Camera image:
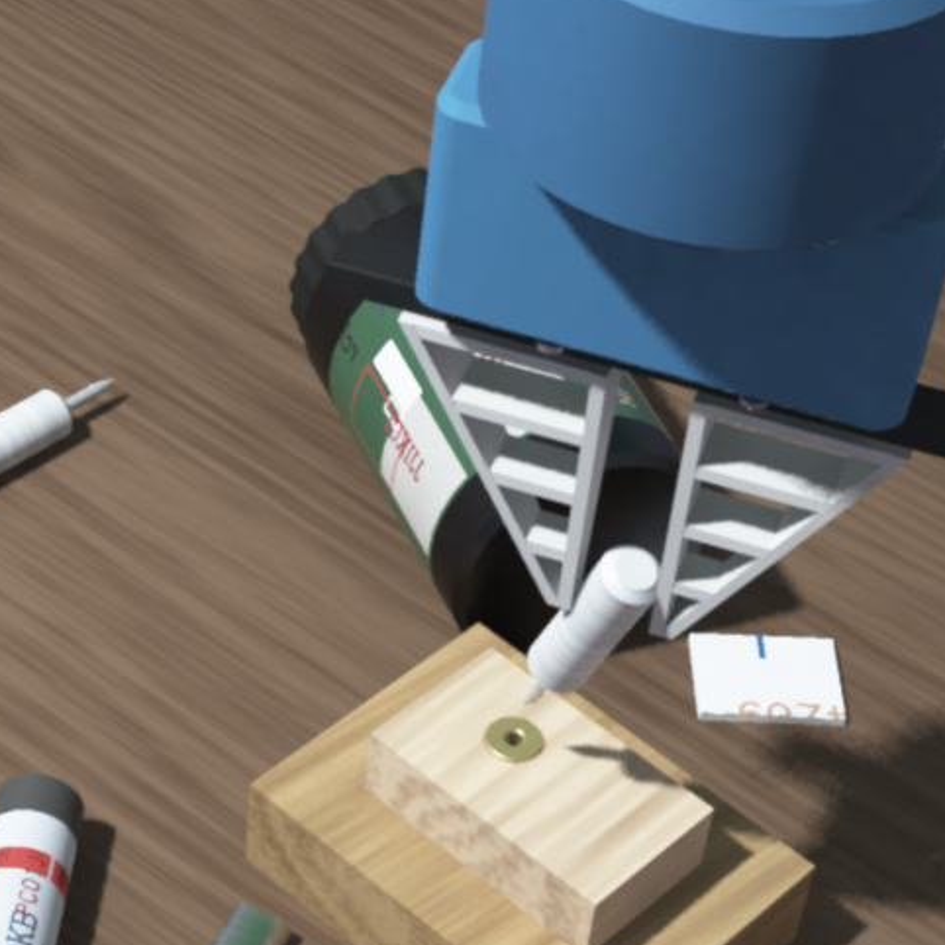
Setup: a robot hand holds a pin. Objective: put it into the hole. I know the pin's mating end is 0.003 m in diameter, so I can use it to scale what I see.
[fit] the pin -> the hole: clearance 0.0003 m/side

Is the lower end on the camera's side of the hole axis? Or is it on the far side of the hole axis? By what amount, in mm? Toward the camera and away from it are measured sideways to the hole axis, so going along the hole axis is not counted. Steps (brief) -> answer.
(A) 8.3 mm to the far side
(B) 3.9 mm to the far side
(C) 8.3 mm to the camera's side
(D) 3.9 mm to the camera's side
Lower end at (524, 705), hole at (514, 737)
Gap along the axis ≈ 13.5 mm
Pushed straight in, it lands at (516, 752)
Its miss has a component of 14.9 px towards the camera
Scale that way ≈ 3.79 px/mm
Offset = 14.9 / 3.79 = 3.9 mm
Answer: D
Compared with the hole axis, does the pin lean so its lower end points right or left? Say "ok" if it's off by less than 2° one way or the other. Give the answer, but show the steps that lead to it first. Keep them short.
Lower end at (524, 705)
50 mm back along its center line: (620, 589)
If it were straight, that would be at (554, 513)
The difference has a component of 76.0 px right
At about 5.67 px/mm, that's 76.0 / 5.67 = 13.4 mm
Its top leans asin(13.4 / 50) = 16° that way, so its lower end points left
Answer: Left
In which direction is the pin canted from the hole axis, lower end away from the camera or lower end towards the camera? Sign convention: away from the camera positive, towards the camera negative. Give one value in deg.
15
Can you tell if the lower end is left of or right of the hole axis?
Right
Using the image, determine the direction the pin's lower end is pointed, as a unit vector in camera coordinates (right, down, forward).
[-0.30, 0.41, 0.86]
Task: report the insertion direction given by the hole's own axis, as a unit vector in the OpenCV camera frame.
[-0.08, 0.69, 0.72]
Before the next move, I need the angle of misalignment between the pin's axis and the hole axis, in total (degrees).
22°
